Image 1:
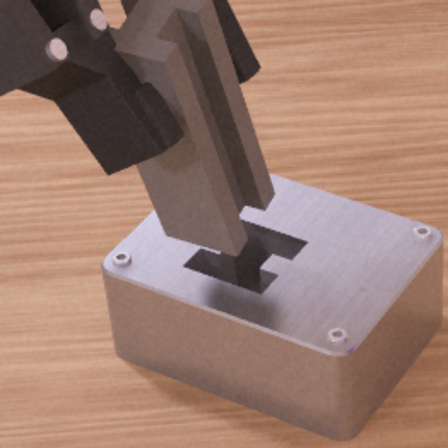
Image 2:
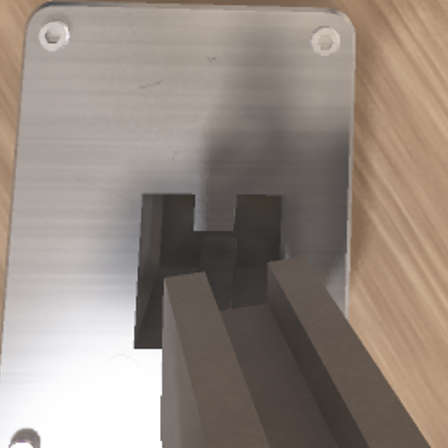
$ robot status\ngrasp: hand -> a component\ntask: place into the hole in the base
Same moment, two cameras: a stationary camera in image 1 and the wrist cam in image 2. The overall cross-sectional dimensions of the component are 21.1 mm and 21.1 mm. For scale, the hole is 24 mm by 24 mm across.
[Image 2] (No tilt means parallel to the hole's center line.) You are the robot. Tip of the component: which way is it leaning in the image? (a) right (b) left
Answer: b
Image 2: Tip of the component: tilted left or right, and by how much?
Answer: Left by 15°
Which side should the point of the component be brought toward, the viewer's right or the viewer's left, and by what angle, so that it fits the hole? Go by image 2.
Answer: The viewer's right, 15°
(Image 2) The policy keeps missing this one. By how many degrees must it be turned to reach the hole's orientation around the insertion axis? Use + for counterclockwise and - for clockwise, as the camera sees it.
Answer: -2°
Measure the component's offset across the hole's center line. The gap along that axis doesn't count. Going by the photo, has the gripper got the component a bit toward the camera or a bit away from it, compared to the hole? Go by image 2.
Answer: A bit away from the camera, 3.0 mm.
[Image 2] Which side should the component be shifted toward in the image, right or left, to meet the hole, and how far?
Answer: Left, 5.0 mm
